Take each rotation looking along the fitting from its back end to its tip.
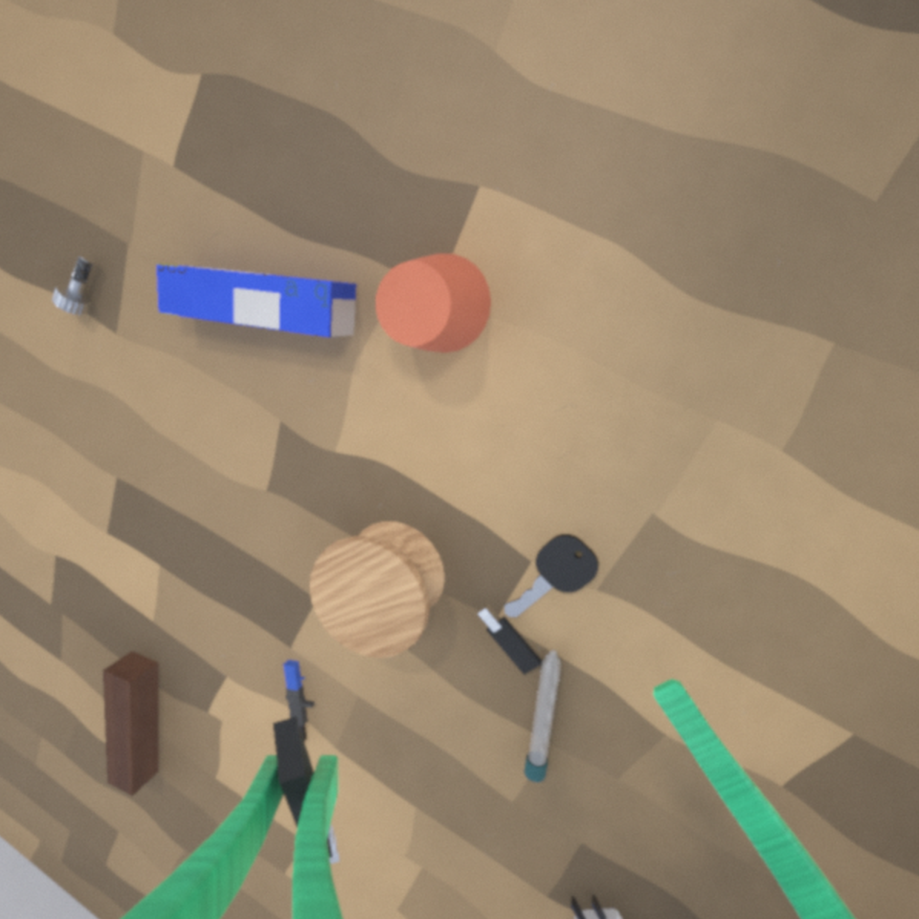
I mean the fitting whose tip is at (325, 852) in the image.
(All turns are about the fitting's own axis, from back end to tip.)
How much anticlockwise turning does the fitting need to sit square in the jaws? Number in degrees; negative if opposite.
-16.4
